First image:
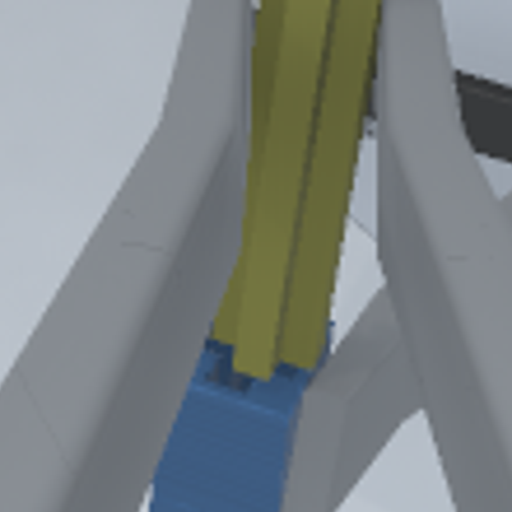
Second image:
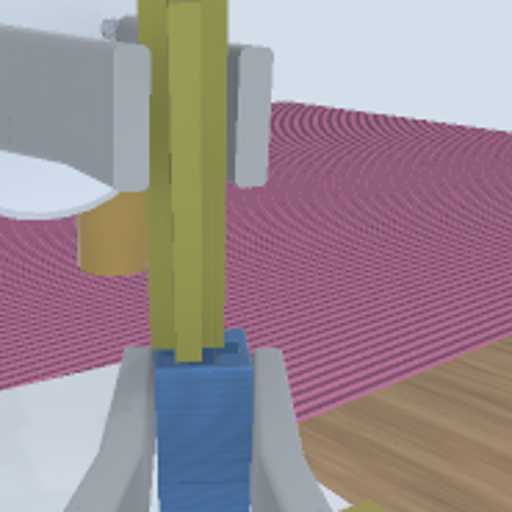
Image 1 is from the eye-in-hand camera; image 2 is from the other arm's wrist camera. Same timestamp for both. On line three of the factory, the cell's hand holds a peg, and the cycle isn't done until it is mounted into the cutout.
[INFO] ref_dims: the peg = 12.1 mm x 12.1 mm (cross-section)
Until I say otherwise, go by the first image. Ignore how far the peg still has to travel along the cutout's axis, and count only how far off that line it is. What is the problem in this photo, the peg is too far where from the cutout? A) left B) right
B
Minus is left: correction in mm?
-2 mm
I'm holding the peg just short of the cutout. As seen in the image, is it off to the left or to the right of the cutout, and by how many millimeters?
To the right, 2 mm
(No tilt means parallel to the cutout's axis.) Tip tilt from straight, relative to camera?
9° toward the camera.
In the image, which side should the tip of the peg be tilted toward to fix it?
Right
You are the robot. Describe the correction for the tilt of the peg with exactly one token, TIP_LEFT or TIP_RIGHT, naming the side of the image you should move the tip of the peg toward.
TIP_RIGHT
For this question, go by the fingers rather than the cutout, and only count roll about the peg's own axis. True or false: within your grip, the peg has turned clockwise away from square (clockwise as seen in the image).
True
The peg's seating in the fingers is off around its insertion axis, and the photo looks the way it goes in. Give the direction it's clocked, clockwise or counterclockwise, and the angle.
clockwise, 16°
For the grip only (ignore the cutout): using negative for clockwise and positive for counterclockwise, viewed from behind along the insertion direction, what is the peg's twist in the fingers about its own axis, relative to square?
-16°
